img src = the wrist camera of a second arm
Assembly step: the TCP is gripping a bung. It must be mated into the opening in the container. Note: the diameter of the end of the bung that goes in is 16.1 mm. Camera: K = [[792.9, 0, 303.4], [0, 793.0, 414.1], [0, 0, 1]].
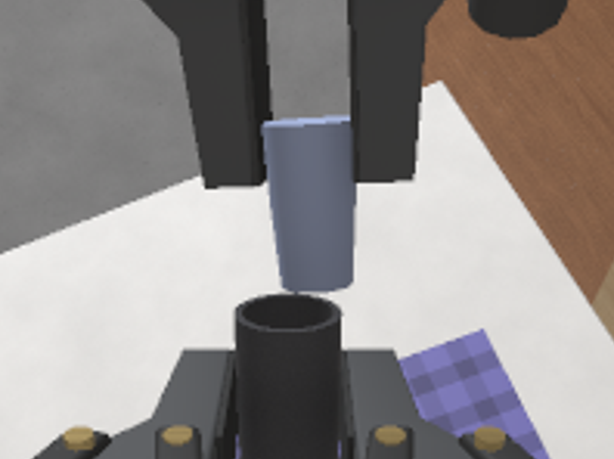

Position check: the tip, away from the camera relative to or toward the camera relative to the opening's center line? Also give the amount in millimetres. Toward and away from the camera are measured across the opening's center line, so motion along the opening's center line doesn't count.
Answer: Away, 12 mm
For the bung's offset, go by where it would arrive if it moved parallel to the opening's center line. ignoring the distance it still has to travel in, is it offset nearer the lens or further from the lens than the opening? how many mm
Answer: further from the lens, 12 mm
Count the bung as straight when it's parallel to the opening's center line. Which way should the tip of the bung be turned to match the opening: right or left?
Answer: Left
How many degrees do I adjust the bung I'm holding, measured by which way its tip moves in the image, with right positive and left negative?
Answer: -3°
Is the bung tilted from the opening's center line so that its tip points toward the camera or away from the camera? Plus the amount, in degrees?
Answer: Toward, 4 degrees
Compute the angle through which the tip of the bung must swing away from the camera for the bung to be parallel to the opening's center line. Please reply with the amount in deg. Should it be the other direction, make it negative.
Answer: 4
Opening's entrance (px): (287, 311)
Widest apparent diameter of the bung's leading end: 71 px
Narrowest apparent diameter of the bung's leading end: 18 px
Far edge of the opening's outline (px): (288, 296)
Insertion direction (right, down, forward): [0.00, 0.88, 0.47]
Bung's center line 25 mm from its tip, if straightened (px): (318, 151)
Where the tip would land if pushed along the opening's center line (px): (316, 290)
